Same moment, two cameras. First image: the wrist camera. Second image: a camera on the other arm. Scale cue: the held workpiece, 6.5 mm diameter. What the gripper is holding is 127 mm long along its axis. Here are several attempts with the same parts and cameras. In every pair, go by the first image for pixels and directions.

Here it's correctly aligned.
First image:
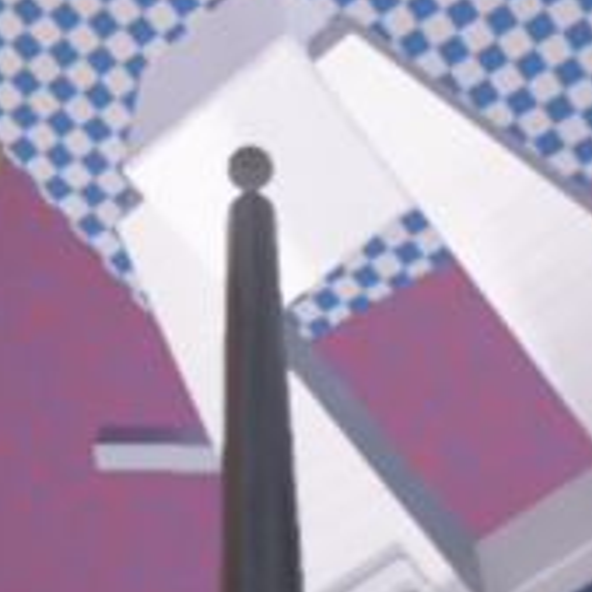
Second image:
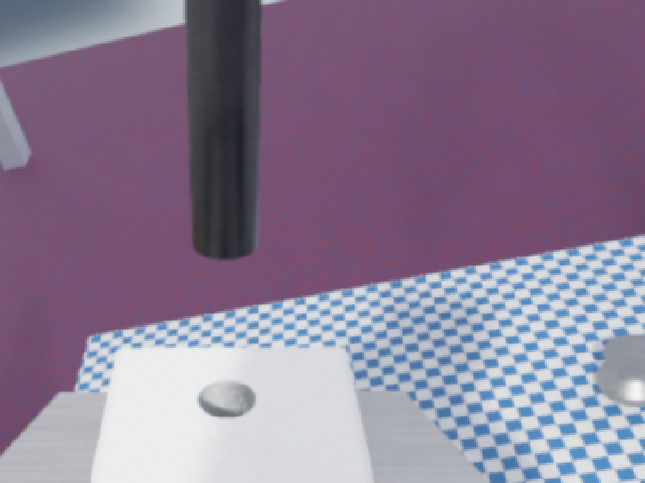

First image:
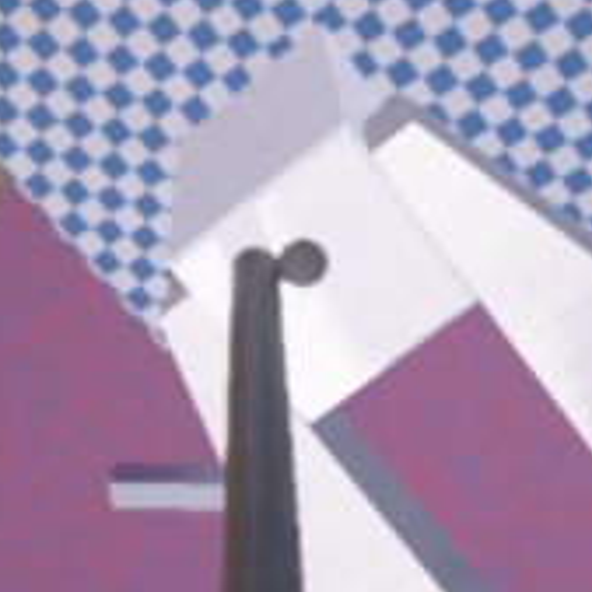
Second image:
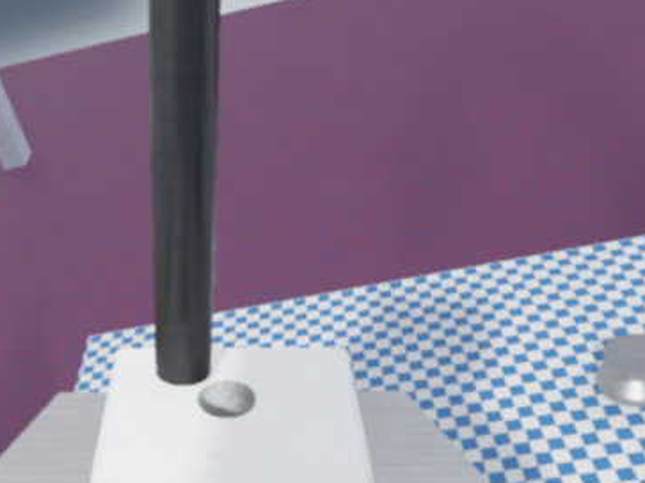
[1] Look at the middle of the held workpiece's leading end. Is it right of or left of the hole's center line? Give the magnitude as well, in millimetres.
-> Left, 6.1 mm
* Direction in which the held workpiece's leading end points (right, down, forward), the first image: [-0.02, -0.45, 0.89]

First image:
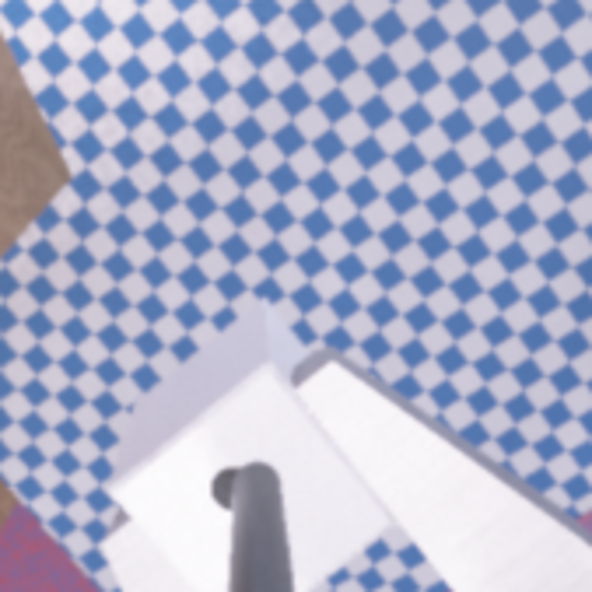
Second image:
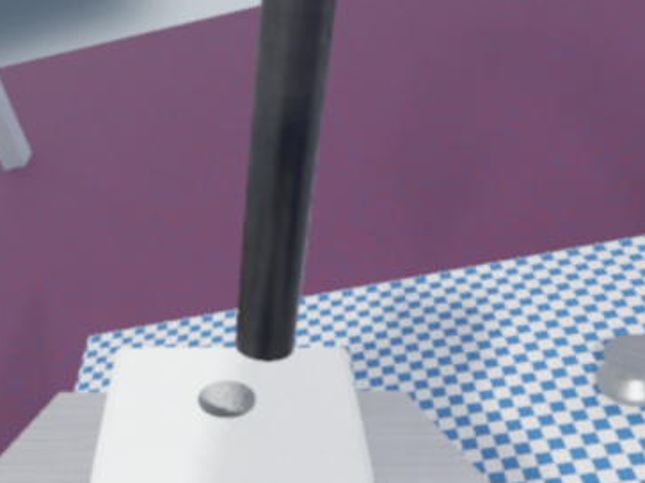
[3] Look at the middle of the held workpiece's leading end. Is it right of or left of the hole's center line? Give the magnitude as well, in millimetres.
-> Right, 3.2 mm
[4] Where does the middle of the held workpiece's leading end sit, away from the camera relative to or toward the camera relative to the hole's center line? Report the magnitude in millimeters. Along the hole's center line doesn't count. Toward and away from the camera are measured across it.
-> Toward, 2.6 mm
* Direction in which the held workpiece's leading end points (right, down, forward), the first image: [-0.01, -0.20, 0.98]

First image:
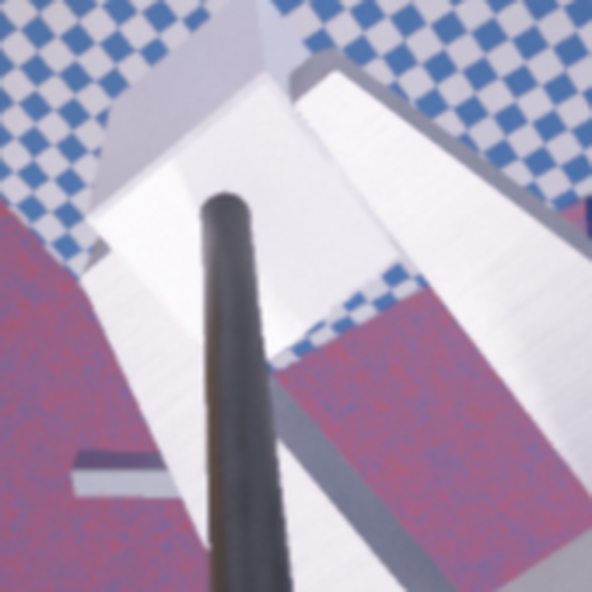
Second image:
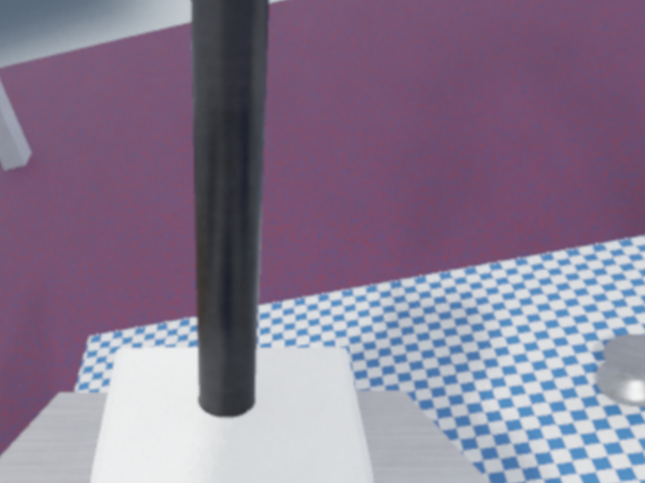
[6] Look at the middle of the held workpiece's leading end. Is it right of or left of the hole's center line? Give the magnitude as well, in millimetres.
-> 0.0 mm
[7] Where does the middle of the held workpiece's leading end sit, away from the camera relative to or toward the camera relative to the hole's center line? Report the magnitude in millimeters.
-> 0.0 mm
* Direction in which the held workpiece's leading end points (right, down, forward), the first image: [-0.05, -0.51, 0.86]
